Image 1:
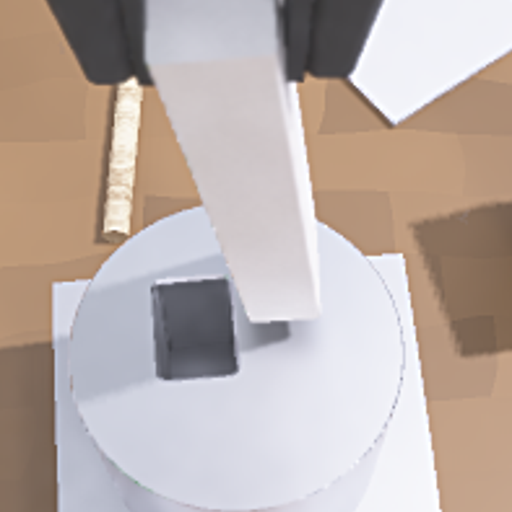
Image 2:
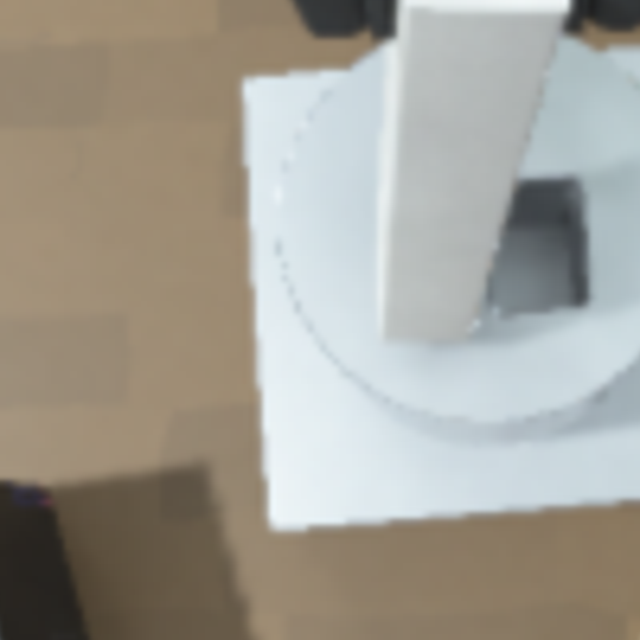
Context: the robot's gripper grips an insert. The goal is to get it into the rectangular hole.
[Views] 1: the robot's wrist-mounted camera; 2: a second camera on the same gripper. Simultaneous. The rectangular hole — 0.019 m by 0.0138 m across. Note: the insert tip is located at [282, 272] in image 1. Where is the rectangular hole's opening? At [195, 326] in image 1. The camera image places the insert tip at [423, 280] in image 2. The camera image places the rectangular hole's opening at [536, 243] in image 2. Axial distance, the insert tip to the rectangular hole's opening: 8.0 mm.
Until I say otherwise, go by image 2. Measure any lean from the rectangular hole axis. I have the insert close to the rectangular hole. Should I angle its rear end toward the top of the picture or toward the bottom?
Bottom
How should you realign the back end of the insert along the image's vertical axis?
Tilt it down
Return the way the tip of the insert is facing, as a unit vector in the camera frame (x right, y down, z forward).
[-0.11, 0.20, 0.97]
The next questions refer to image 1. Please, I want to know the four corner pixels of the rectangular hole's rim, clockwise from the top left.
[154, 282], [229, 276], [237, 372], [159, 379]
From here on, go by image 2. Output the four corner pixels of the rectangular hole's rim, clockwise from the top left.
[482, 182], [578, 175], [590, 305], [493, 312]
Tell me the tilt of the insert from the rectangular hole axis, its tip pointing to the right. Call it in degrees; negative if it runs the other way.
-5.1
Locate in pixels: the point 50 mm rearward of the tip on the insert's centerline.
[446, 132]
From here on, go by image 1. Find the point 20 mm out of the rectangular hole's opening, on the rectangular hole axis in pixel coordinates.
[187, 278]
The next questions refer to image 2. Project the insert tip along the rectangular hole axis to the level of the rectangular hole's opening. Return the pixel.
[425, 290]
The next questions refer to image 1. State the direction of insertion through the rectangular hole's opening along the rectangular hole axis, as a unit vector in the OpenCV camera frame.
[0.02, 0.33, 0.94]
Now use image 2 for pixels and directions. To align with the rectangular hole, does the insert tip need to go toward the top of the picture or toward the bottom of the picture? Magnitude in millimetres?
Up, 7 mm
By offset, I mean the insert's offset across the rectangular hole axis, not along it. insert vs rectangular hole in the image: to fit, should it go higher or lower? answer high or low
high
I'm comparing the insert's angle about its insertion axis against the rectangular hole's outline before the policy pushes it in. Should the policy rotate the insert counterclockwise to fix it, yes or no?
Yes.
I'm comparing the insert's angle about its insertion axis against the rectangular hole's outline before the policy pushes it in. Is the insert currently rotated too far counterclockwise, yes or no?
No.
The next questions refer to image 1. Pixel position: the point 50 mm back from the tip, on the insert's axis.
[253, 156]
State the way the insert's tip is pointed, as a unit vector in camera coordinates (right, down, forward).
[0.11, 0.20, 0.97]
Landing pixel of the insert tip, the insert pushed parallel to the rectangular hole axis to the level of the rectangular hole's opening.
[282, 291]
